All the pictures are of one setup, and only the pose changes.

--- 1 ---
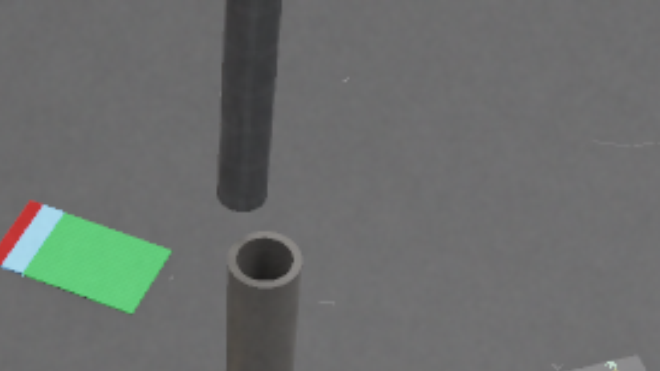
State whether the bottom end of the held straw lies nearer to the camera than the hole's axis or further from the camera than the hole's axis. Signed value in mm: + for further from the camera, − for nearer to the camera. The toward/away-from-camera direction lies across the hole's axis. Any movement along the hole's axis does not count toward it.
6.1

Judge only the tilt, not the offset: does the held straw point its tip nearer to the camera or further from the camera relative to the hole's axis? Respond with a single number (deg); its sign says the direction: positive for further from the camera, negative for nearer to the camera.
-1
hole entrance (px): [264, 259]

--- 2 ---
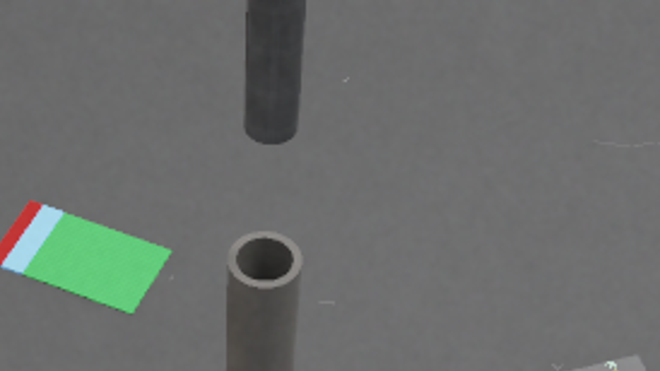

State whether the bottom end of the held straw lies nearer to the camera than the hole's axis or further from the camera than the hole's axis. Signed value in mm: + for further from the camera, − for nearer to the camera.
0.0

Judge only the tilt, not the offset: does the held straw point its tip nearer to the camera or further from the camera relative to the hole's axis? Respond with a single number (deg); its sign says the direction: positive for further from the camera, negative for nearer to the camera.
0
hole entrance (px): [264, 259]

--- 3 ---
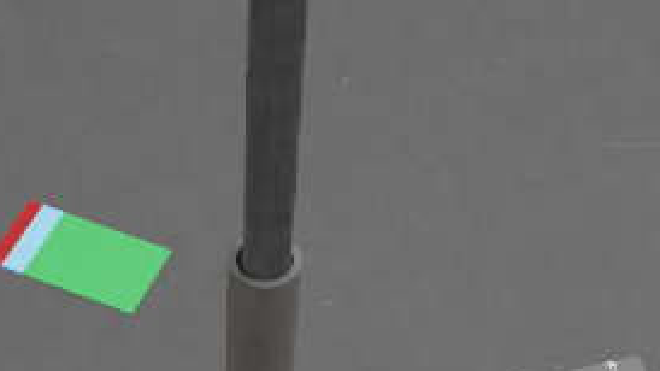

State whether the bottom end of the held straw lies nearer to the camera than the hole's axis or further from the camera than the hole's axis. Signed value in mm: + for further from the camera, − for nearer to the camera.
-0.5

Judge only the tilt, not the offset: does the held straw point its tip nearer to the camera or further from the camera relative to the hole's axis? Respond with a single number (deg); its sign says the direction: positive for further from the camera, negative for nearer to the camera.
0
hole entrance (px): [264, 259]

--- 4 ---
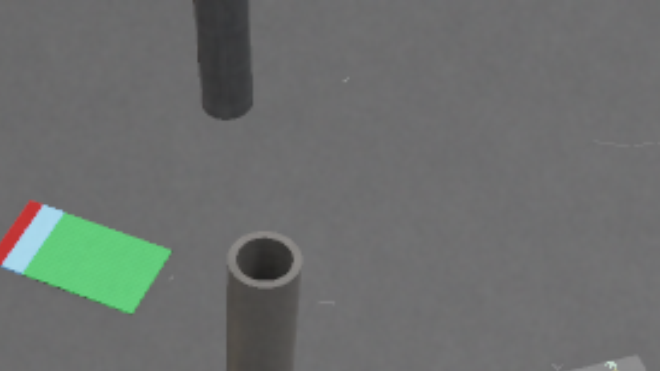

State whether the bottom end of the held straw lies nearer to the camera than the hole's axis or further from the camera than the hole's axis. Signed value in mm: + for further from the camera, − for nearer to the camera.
11.4

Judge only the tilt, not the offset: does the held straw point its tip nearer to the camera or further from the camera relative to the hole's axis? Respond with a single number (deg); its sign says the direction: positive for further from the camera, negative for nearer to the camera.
1
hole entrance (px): [264, 259]

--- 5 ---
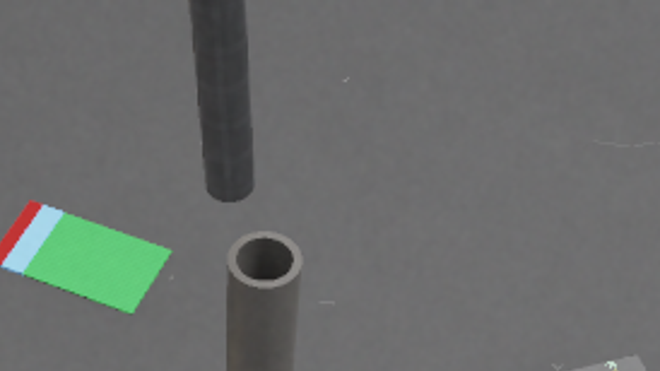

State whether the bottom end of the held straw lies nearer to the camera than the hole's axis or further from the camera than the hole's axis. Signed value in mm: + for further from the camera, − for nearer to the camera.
8.8

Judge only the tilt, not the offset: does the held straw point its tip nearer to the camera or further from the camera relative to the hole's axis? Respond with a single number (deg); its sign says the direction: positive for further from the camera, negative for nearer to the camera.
2
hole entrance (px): [264, 259]

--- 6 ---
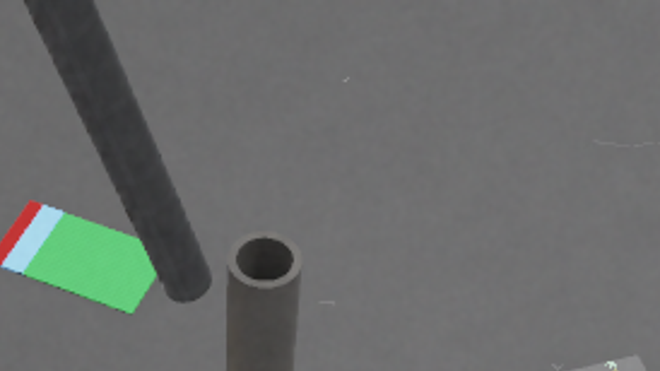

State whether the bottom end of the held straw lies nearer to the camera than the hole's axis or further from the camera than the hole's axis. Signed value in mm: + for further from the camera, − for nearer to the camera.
-5.7

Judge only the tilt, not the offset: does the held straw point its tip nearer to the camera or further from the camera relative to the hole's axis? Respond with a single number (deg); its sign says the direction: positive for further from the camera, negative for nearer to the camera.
7
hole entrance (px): [264, 259]

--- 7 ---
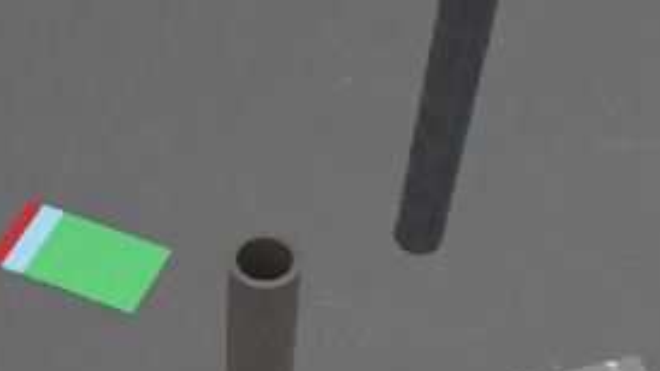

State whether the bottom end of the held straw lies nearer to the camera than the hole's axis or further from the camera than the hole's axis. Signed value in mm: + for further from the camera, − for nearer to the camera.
7.4

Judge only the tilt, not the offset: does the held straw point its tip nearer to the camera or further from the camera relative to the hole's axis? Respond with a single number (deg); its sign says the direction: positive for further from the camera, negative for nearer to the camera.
2
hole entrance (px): [264, 259]

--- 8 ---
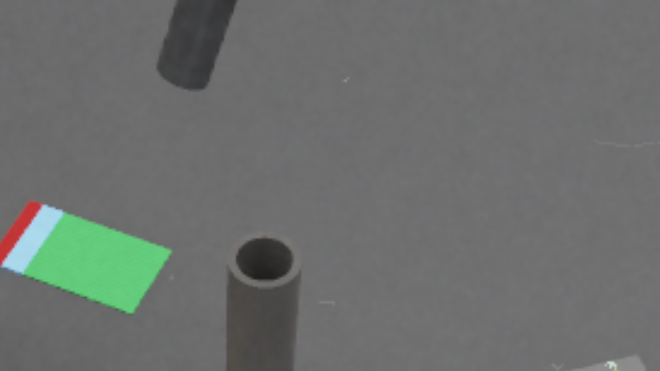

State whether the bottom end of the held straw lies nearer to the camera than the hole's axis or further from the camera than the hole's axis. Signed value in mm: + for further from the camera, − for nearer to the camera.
5.3

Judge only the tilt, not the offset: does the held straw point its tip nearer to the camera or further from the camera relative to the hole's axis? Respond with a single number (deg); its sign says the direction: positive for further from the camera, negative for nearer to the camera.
-11
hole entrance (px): [264, 259]
